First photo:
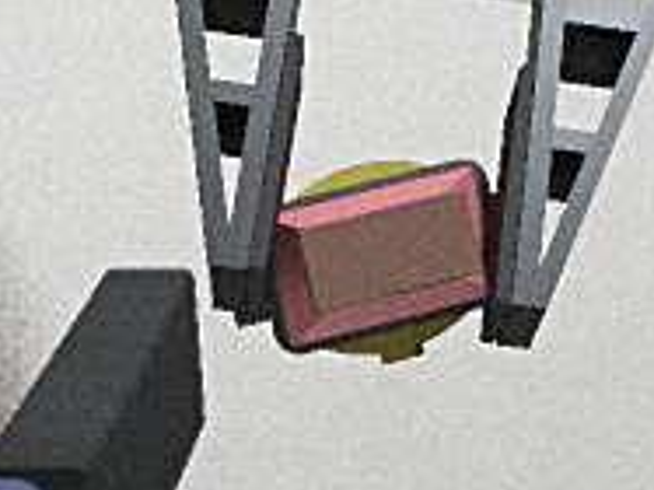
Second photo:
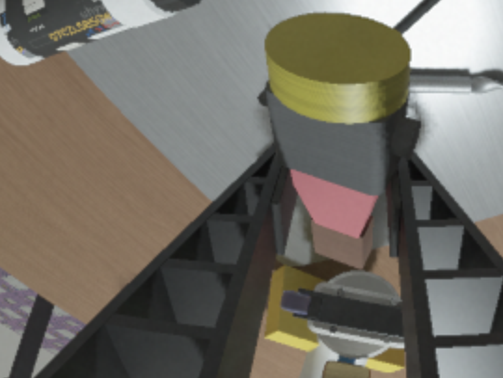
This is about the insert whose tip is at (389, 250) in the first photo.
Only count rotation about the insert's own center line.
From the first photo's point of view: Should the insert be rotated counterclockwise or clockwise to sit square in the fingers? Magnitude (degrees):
clockwise, 22°
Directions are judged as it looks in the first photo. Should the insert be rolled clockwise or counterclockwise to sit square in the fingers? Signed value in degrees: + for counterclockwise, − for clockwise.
-22
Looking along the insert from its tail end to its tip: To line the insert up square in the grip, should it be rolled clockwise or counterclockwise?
counterclockwise
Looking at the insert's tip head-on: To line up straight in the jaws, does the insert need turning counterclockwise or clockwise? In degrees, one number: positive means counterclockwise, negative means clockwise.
-22
